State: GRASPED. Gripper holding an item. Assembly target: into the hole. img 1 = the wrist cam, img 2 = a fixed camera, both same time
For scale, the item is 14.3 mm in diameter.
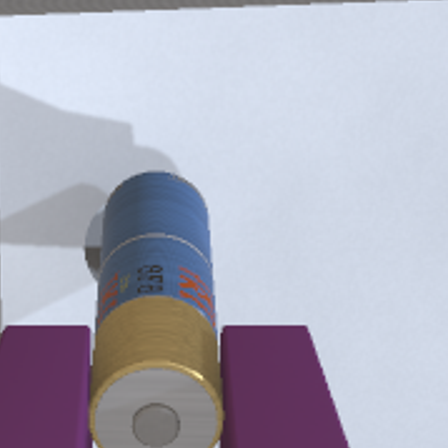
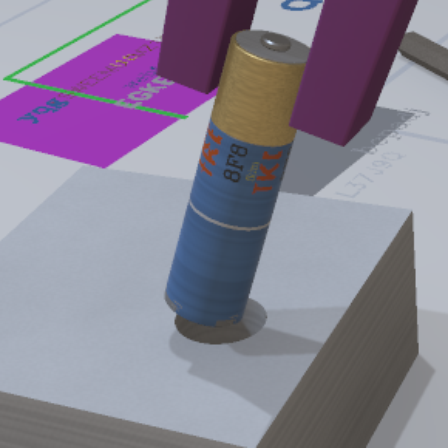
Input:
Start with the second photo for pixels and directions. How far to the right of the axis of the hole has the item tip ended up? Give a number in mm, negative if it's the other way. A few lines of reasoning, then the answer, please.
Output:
Tip at [203, 305], hole at [220, 318]
Gap along the axis ≈ 5.9 mm
Pushed straight in, it lands at [206, 334]
Its miss has a component of 15.6 px to the left
Scale that way ≈ 5.63 px/mm
Offset = 15.6 / 5.63 = 2.8 mm
=> -2.8
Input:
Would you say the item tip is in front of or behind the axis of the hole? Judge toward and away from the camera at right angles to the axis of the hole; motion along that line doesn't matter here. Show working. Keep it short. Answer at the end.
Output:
The second photo: tip at [203, 305], hole at [220, 318]
The first photo: tip at [155, 218], hole at [141, 243]
Let g be the gap along the axis, d the offset away from the second photo's camera, and s the offset to the right in the second photo
s ≈ -2.8 mm
In the second photo it looks 2.5 mm out along the axis: 0.85 g + 0.53 d = 2.5
In the first photo it looks -1.2 mm out along the axis: 0.41 g + 0.89 d - 0.21 s = -1.2
Solving: g = 5.9 mm, d = -4.7 mm
=> In front
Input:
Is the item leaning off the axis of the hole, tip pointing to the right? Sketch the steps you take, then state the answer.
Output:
Tip at [203, 305]
50 mm back along its center line: [274, 46]
If it were straight, that would be at [175, 41]
The difference has a component of 98.3 px to the right
At about 6.2 px/mm, that's 98.3 / 6.2 = 15.9 mm
Its rear end leans asin(15.9 / 50) = 19° that way, so its tip points to the left
=> No
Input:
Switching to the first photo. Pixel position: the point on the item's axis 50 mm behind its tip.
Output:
[155, 421]
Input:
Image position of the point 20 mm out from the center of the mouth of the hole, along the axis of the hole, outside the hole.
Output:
[184, 290]
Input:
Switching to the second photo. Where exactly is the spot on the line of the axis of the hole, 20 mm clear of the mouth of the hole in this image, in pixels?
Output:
[210, 220]
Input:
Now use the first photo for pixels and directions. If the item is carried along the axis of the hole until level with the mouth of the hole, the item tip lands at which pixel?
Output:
[143, 206]
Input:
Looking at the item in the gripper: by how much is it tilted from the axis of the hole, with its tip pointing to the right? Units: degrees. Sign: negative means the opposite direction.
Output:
16
